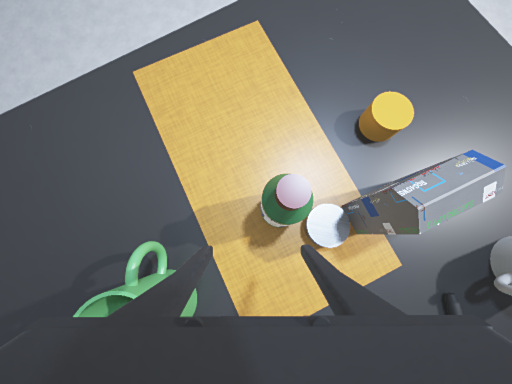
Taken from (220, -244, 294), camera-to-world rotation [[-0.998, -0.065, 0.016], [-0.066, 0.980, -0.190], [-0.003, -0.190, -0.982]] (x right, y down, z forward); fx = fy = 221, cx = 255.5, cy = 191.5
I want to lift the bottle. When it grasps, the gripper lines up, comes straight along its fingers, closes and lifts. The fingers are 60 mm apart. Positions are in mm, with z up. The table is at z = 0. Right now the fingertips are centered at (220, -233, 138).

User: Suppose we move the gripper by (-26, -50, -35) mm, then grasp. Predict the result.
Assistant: It's held firmly, and lifts cleanly.
